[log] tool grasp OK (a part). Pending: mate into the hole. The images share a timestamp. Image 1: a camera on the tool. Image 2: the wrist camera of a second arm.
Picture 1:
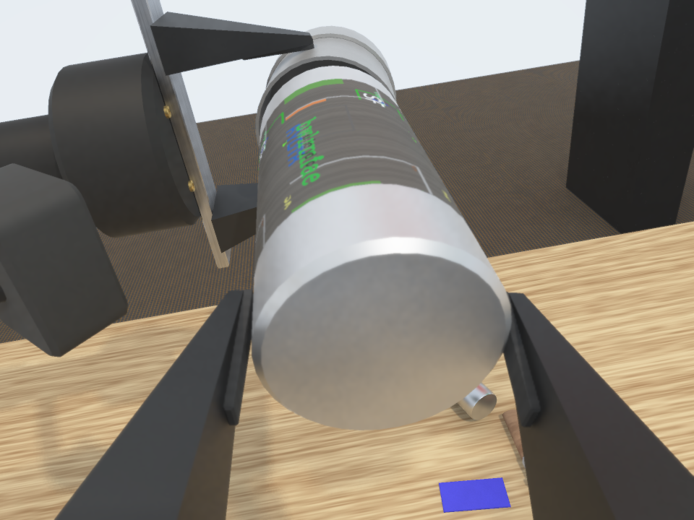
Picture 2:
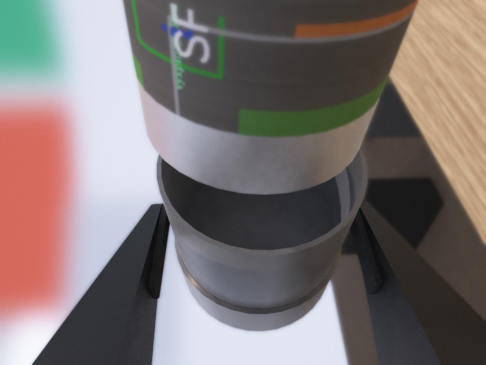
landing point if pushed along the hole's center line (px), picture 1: (332, 126)
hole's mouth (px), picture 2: (261, 159)
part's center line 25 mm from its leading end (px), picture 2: (263, 25)
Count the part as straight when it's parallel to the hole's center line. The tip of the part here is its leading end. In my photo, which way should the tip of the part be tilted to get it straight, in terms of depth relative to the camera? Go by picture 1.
Away from the camera
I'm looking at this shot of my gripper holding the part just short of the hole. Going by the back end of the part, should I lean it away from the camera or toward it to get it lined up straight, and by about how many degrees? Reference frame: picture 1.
Toward the camera, 2.6°
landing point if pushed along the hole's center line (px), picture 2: (252, 153)
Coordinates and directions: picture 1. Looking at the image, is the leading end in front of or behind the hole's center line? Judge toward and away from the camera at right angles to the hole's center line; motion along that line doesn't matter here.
in front
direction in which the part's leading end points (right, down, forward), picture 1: [-0.12, -0.58, 0.80]
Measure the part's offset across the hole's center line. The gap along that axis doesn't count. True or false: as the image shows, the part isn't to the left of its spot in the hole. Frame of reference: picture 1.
True
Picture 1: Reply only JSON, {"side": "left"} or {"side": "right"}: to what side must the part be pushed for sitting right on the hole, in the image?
{"side": "left"}
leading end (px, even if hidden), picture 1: (332, 137)
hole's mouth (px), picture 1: (328, 132)
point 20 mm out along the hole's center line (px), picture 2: (264, 106)
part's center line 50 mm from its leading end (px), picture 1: (347, 199)
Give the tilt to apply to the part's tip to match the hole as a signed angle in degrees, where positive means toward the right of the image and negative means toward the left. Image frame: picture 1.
+6.8°
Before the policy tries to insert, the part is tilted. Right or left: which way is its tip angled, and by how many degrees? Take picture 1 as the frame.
Left, 6.8 degrees
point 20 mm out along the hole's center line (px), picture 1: (327, 149)
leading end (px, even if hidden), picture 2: (253, 119)
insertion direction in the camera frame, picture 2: [0.01, 0.60, 0.80]
